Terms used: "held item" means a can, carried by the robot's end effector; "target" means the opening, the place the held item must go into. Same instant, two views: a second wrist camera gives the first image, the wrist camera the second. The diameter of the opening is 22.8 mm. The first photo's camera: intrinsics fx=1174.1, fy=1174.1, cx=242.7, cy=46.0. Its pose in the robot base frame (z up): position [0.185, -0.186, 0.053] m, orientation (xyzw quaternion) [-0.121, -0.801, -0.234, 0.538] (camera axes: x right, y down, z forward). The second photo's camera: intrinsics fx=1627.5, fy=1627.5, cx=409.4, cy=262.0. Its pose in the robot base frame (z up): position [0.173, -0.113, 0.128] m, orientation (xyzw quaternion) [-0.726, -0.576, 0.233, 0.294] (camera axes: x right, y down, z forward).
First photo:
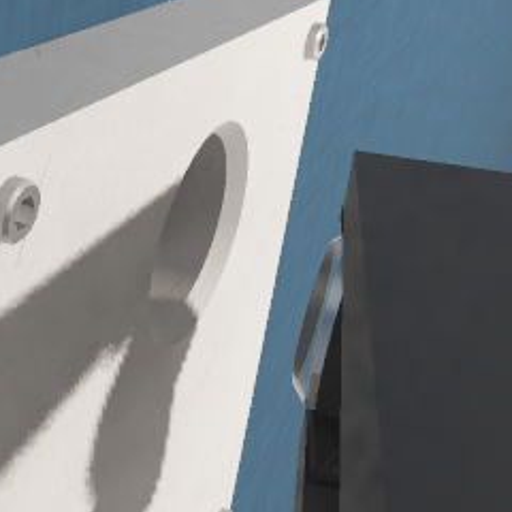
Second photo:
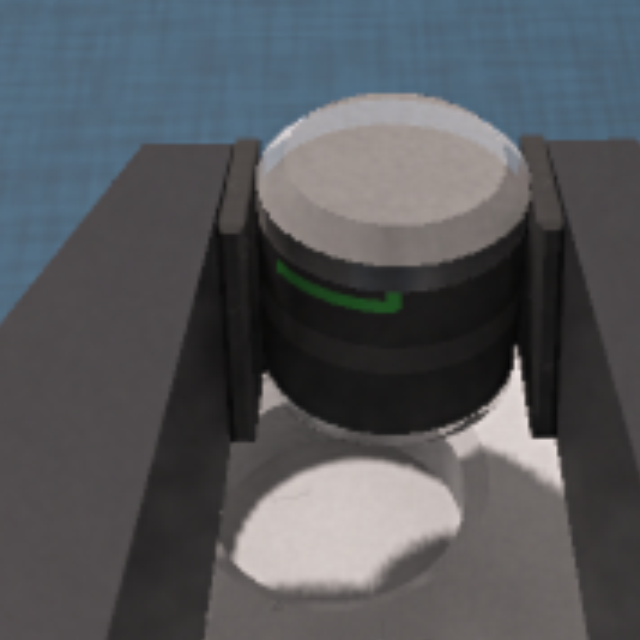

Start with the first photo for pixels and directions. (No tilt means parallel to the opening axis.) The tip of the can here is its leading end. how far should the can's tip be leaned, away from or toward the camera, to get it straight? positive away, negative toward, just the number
+6°
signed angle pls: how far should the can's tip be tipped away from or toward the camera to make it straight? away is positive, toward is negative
+6°
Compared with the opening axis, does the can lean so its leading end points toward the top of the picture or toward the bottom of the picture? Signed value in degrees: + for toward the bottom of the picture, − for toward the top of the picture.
1
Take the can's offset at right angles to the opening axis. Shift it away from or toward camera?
Toward
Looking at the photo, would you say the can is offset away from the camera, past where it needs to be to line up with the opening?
Yes
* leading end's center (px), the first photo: (313, 310)
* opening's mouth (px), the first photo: (202, 234)
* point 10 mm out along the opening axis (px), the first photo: (283, 260)
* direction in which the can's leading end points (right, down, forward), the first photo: [-0.95, -0.25, 0.21]
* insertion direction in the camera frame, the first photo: [-0.92, -0.24, 0.31]
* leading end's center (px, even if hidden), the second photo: (388, 372)
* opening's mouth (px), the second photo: (336, 477)
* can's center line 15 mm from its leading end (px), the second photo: (392, 229)
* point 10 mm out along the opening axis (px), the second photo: (332, 405)
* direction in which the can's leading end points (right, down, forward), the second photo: [-0.03, 0.76, 0.64]
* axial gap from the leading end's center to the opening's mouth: 14.5 mm
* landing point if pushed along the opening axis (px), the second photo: (389, 479)
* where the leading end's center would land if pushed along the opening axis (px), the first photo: (195, 271)
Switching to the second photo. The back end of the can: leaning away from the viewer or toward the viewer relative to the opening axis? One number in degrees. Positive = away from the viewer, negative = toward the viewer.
6
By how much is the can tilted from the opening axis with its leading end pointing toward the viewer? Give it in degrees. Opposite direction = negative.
6
